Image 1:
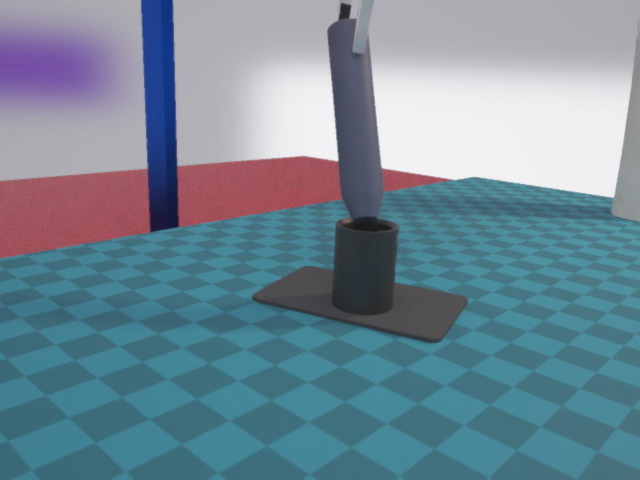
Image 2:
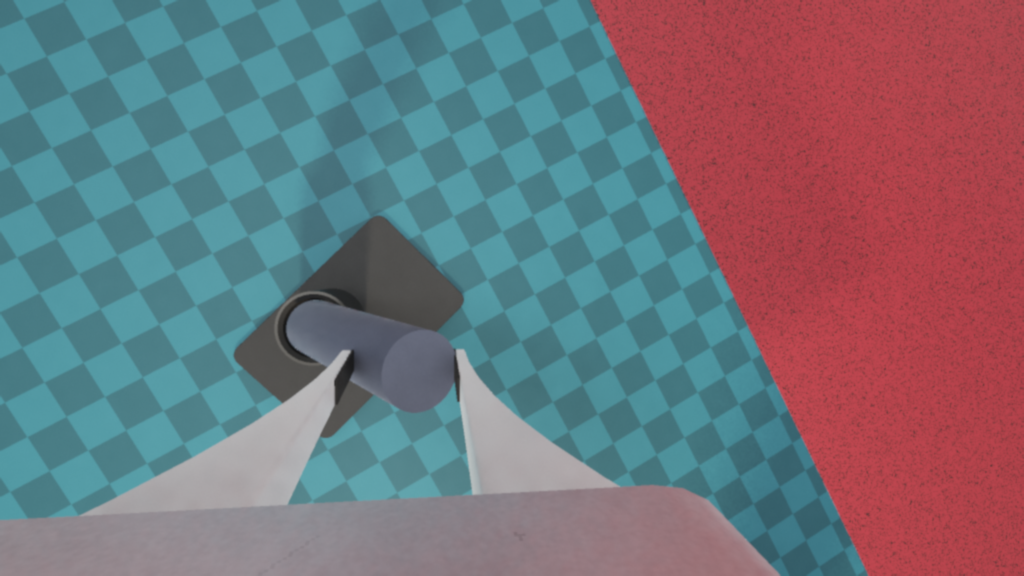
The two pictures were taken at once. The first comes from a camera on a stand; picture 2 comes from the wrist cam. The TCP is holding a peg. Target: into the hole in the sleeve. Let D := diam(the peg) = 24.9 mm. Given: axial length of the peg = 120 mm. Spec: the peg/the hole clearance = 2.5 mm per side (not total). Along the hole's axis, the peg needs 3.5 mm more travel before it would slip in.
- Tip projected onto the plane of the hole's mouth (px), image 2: (307, 322)
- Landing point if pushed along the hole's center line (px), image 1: (364, 225)
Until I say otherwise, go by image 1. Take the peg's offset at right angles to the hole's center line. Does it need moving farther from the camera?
Yes.
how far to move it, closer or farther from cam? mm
farther, 3.9 mm
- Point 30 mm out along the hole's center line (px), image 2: (298, 335)
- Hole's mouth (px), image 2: (313, 328)
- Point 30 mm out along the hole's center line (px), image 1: (370, 172)
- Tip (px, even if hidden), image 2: (305, 323)
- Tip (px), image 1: (364, 219)
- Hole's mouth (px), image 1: (367, 224)
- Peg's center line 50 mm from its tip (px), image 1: (357, 137)
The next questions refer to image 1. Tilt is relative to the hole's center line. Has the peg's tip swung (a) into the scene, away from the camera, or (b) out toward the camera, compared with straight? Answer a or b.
b
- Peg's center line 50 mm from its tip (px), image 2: (341, 338)
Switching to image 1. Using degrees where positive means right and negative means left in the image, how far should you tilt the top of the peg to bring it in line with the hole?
9°
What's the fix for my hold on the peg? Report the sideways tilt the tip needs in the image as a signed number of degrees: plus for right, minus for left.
-9°
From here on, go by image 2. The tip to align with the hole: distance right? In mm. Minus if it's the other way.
+2.9
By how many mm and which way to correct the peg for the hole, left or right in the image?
2.9 mm right
